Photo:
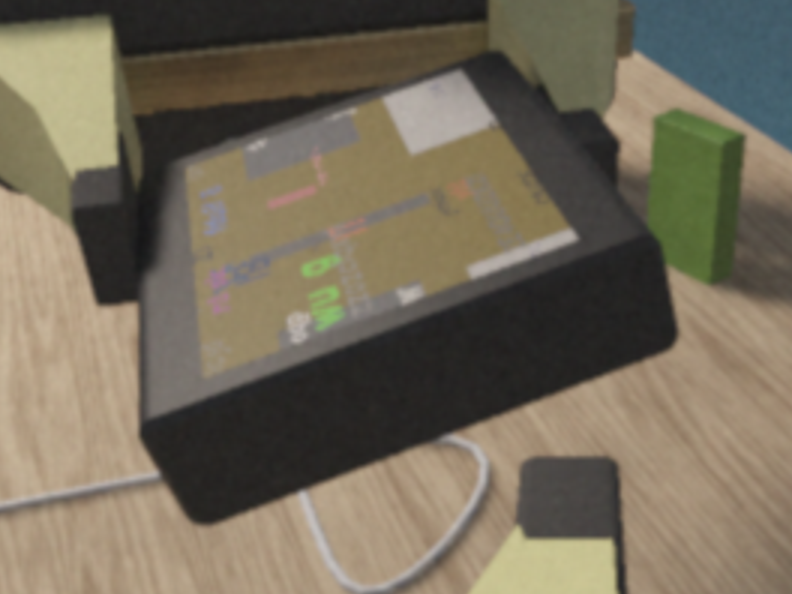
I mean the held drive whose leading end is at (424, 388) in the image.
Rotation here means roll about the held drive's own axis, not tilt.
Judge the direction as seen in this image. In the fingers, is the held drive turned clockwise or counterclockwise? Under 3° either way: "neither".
counterclockwise

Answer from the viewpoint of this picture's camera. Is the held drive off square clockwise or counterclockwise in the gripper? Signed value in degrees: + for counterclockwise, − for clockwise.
+14

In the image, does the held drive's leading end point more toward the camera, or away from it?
toward

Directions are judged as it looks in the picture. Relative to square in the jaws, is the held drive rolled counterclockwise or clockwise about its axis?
counterclockwise
